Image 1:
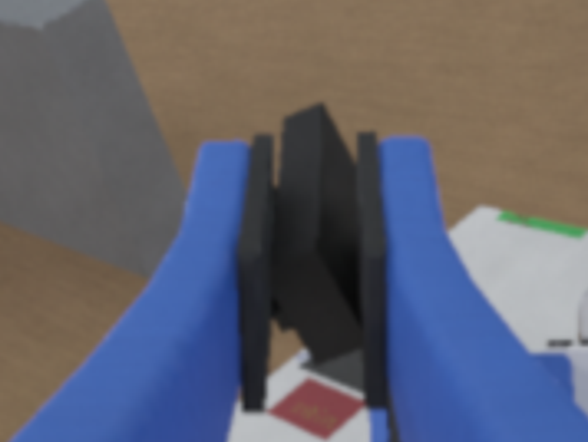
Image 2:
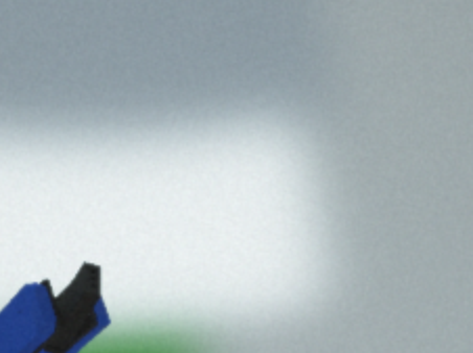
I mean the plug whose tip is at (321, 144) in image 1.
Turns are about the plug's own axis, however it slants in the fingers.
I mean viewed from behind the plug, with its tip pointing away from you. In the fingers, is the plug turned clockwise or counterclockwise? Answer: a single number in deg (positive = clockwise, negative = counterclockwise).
-24
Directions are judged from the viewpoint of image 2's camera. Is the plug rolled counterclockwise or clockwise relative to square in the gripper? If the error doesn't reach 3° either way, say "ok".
clockwise
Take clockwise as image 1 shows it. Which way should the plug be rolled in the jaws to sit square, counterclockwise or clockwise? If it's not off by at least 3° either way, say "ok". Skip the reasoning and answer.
clockwise
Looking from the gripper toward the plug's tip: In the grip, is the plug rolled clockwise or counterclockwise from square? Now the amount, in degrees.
counterclockwise, 24°
